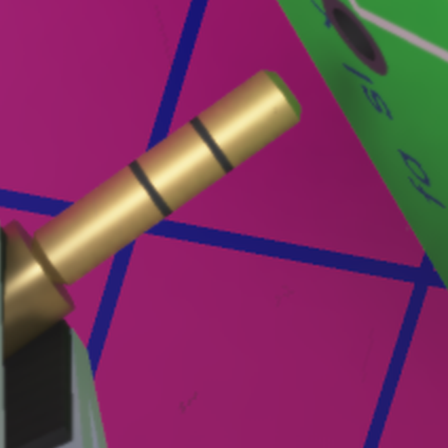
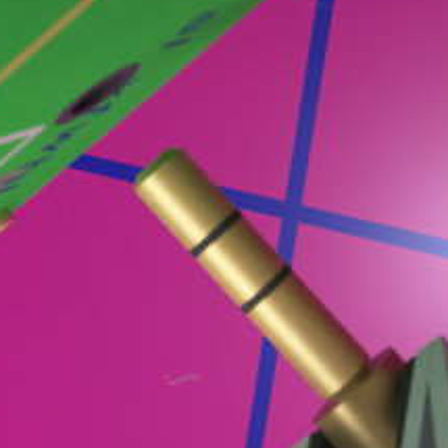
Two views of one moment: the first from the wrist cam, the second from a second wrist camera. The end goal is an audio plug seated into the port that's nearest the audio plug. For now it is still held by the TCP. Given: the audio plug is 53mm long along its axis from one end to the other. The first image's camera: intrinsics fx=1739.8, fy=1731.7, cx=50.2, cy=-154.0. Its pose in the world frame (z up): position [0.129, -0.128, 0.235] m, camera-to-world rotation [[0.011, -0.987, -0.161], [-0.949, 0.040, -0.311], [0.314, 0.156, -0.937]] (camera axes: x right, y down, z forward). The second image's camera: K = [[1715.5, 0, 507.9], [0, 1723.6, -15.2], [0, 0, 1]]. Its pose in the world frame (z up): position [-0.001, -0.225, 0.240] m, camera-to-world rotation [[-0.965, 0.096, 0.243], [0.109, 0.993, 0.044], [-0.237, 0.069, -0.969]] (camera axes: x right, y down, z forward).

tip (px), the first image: (288, 90)
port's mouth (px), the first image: (354, 34)
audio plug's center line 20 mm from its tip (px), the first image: (126, 205)
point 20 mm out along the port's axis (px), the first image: (198, 150)
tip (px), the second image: (152, 162)
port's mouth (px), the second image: (97, 94)
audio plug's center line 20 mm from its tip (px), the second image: (286, 310)
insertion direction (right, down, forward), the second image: [-0.61, -0.79, 0.09]
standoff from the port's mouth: 9.0 mm
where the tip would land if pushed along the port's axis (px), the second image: (100, 91)
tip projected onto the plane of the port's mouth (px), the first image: (357, 38)

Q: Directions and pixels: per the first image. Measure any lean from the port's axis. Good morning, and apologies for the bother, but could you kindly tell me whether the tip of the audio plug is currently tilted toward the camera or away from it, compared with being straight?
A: Toward

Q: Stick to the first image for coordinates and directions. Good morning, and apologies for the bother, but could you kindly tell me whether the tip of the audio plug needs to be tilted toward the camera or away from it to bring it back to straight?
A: Away
